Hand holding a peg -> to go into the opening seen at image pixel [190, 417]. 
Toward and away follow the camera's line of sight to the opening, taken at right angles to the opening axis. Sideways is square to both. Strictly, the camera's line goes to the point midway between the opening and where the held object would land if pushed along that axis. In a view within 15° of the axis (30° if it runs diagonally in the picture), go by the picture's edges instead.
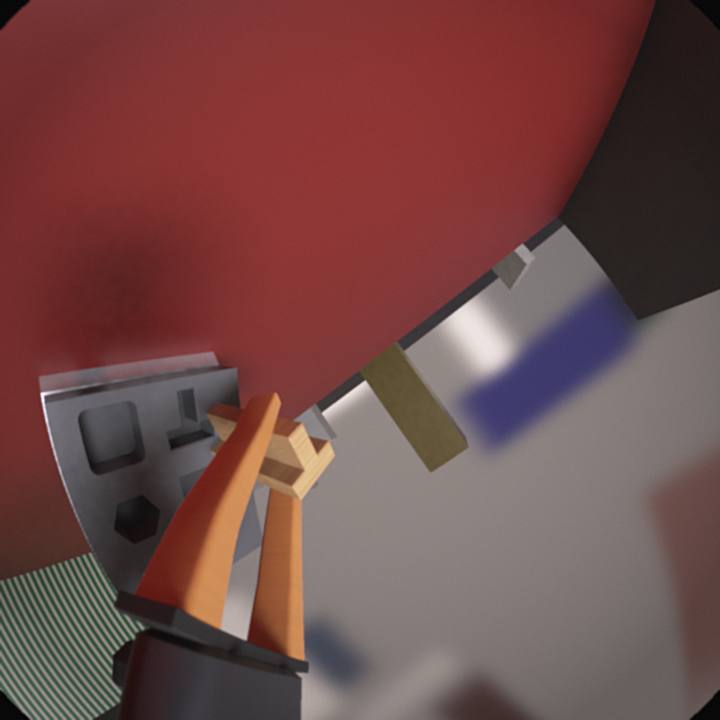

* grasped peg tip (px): (222, 427)
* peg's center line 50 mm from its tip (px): (272, 444)
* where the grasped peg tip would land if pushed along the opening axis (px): (220, 426)
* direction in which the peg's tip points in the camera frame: [-0.85, -0.03, 0.52]

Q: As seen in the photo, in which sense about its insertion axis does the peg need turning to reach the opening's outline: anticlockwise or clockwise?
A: clockwise

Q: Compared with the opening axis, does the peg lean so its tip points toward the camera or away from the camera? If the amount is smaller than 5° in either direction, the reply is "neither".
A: neither

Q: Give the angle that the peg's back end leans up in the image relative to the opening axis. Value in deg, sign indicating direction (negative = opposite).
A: +0.1
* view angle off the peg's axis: 34.8°

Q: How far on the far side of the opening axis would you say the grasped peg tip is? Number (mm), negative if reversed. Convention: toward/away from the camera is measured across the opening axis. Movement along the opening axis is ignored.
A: +24.7

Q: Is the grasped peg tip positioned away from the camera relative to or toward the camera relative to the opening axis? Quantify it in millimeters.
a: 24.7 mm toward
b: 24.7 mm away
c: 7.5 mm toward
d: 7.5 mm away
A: b
